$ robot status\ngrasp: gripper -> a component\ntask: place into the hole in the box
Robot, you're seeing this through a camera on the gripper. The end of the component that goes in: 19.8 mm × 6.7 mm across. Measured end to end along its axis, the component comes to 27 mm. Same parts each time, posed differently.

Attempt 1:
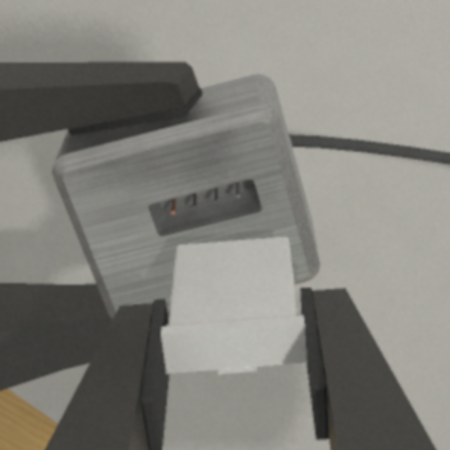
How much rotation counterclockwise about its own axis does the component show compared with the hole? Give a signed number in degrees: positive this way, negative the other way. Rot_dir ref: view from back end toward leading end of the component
-10.7
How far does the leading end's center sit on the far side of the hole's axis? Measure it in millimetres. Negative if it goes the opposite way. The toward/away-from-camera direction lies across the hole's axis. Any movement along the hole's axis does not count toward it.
4
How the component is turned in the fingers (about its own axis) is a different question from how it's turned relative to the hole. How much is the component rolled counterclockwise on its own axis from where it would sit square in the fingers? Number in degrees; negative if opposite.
0.0
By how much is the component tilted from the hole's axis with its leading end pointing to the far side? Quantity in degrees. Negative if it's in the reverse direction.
0.0
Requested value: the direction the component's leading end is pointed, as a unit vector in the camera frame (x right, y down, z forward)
[-0.03, -0.44, 0.90]
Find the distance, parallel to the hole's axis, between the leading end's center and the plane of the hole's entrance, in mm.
10 mm

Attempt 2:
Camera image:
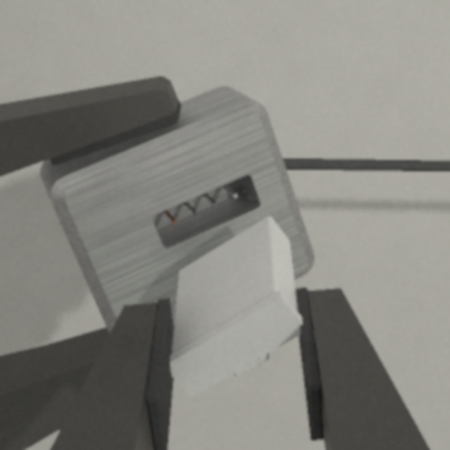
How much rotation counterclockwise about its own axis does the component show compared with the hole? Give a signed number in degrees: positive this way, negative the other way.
17.2
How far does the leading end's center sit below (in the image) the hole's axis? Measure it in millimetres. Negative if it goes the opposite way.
5
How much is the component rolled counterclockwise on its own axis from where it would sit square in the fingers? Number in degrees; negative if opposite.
30.0
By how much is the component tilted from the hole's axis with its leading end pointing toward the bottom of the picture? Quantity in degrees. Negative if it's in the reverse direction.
-9.6
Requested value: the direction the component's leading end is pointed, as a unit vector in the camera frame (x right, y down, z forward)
[-0.03, -0.44, 0.90]
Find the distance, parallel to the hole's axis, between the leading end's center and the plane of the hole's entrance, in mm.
12 mm

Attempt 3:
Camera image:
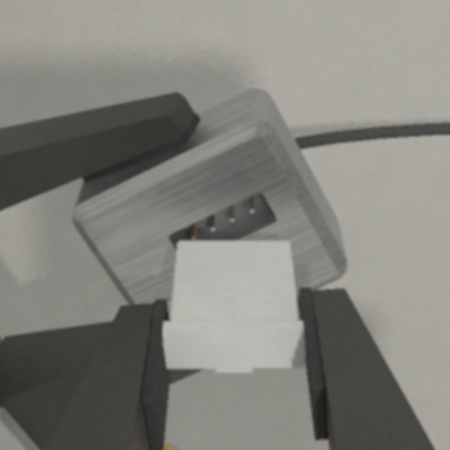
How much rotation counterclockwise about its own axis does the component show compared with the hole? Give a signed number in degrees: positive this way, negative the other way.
-28.1
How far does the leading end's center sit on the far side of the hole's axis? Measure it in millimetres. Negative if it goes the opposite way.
-1
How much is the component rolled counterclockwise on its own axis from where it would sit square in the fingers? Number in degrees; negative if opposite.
-5.0
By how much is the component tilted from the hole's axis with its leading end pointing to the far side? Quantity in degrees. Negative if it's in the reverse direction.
0.3
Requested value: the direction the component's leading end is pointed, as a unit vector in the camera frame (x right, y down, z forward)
[-0.03, -0.44, 0.90]
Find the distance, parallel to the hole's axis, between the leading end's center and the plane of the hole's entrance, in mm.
12 mm

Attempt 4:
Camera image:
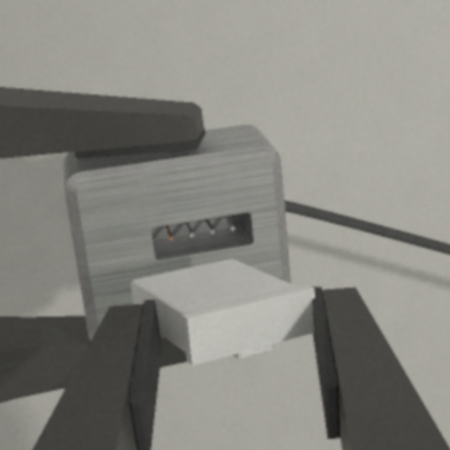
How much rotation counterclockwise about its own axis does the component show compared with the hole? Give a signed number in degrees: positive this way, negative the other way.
-3.1
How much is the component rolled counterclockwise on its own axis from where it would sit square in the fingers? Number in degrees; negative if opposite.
0.8
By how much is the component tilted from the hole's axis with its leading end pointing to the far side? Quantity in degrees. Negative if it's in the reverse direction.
5.2
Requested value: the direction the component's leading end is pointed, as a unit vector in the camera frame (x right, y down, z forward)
[-0.46, -0.12, 0.88]
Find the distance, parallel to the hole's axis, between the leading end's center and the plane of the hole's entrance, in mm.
21 mm

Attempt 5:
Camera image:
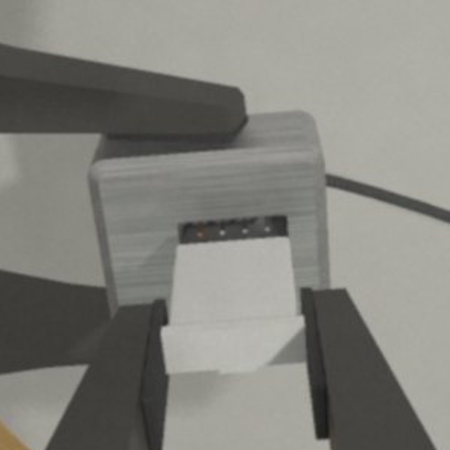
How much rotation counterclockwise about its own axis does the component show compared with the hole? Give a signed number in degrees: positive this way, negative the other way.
0.0
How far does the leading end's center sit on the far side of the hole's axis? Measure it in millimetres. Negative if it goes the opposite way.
0
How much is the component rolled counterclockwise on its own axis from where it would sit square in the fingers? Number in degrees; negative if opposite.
0.0
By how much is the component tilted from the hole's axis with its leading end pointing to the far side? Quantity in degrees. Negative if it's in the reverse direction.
0.0
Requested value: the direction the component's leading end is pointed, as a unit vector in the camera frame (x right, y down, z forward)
[-0.03, -0.44, 0.90]
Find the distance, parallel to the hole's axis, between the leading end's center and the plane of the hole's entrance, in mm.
8 mm

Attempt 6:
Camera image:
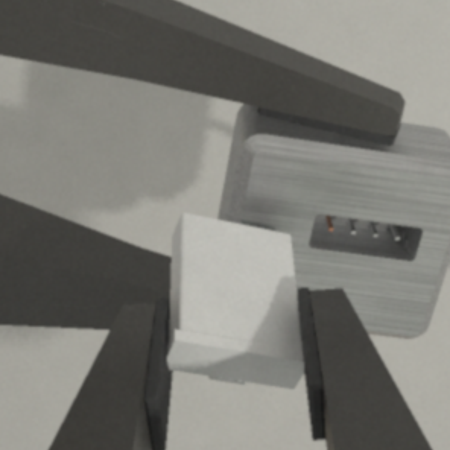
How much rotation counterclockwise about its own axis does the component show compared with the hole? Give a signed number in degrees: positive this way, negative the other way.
-7.7
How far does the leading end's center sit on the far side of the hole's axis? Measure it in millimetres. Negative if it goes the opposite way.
-9
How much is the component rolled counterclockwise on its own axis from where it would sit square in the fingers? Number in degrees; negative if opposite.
-22.5
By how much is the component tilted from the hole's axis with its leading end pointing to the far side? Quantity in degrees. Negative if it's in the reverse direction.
-16.6
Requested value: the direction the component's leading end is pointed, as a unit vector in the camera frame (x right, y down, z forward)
[-0.05, -0.68, 0.73]
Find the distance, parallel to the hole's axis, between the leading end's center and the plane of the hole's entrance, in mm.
5 mm

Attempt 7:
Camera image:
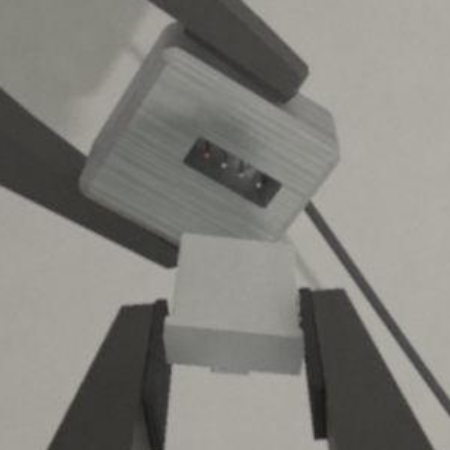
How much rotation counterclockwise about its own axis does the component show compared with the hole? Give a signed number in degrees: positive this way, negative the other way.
25.8
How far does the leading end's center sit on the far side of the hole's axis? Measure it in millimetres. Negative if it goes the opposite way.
1
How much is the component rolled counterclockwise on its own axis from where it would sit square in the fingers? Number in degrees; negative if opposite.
-11.4
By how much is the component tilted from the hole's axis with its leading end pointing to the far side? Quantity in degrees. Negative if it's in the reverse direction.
0.0
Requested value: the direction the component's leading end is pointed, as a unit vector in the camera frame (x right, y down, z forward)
[-0.01, -0.46, 0.89]
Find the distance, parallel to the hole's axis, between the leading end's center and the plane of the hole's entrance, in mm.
29 mm

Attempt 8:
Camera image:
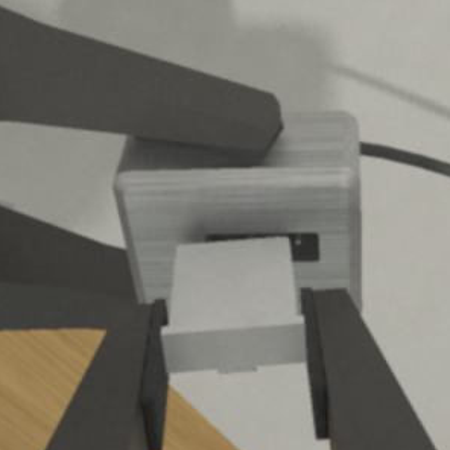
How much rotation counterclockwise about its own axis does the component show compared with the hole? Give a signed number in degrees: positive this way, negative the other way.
0.0
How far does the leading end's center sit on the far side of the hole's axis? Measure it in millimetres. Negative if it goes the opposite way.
1
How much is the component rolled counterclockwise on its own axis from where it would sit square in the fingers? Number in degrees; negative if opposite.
0.0
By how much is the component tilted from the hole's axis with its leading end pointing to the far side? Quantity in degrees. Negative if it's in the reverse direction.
13.4
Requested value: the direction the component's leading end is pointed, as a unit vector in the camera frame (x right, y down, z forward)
[-0.03, -0.44, 0.90]
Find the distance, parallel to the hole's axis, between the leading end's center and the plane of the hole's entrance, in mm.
2 mm
